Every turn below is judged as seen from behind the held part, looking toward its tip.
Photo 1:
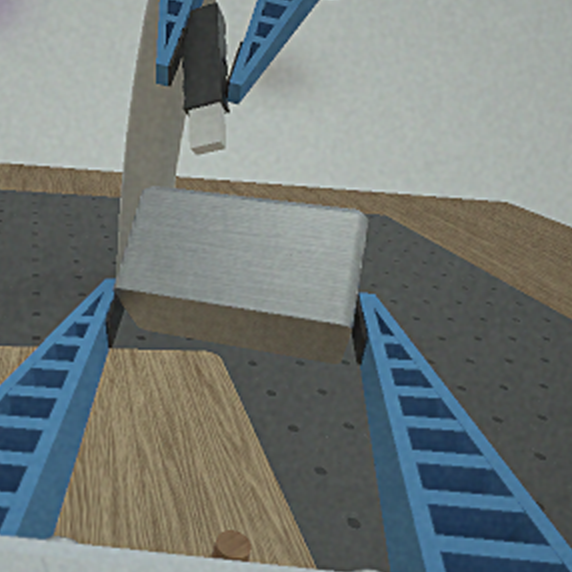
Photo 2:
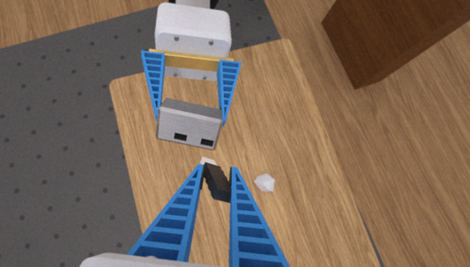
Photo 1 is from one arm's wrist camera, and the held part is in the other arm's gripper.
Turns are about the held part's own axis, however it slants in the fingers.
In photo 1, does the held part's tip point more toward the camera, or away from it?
toward

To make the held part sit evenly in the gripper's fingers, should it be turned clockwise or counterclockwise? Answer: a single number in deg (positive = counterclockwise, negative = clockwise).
21.9

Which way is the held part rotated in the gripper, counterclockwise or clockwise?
clockwise
